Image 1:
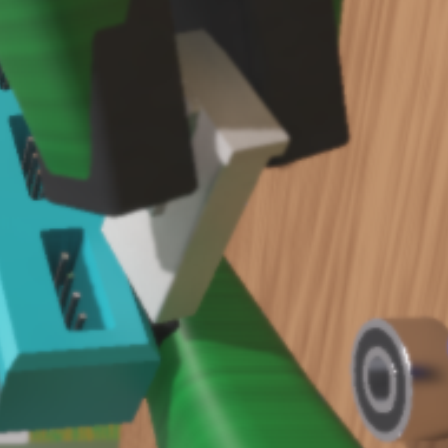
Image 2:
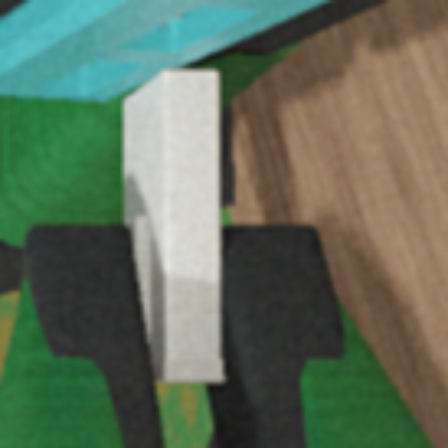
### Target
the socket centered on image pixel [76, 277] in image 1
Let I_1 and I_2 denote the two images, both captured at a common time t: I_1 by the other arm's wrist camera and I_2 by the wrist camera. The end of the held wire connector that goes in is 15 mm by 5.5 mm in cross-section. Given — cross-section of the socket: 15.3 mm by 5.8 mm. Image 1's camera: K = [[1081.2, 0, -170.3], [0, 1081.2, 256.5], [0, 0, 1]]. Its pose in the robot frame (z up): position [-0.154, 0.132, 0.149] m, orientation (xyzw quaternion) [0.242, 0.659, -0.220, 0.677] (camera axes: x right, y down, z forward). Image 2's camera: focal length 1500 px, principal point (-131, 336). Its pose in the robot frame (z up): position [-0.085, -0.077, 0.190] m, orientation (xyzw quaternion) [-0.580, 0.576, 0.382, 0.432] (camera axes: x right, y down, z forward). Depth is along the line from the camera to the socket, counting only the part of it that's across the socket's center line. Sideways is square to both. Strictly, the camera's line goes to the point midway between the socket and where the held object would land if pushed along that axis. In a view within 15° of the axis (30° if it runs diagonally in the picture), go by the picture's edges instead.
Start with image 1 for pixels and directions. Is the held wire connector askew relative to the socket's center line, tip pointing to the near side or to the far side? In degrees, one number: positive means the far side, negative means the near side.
0.0

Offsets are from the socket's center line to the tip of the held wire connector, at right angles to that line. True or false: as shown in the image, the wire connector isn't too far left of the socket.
True

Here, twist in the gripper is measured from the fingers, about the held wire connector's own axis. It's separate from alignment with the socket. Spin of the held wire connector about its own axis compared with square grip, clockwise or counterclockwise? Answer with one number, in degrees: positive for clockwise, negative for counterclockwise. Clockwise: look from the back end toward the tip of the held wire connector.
6.2

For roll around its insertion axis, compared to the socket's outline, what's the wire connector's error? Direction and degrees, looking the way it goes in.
Counterclockwise 9.9°

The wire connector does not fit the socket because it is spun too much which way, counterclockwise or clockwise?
counterclockwise

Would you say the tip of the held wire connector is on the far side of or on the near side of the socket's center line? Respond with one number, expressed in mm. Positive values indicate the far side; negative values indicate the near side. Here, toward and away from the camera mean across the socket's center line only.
4.3

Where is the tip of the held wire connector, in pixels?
(146, 271)

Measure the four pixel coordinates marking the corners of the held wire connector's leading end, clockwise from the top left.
(99, 229), (140, 220), (196, 315), (153, 325)

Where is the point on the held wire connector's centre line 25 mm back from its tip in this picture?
(205, 122)

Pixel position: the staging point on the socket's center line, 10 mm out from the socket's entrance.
(92, 223)

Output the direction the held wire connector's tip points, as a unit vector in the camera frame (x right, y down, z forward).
[-0.01, 0.62, 0.79]

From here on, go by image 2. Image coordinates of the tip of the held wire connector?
(169, 84)

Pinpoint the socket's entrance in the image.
(89, 78)

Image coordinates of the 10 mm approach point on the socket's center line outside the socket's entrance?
(89, 179)

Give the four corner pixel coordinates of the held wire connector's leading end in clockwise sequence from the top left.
(122, 98), (164, 68), (220, 69), (173, 100)

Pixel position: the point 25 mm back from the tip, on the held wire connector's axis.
(170, 333)

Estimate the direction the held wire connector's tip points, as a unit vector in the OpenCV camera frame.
[0.00, -1.00, 0.04]

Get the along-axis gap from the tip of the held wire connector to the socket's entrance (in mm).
0.1 mm

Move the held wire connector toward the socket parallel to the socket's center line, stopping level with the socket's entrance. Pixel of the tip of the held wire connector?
(169, 83)

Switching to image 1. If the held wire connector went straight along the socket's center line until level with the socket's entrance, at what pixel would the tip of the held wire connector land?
(146, 271)
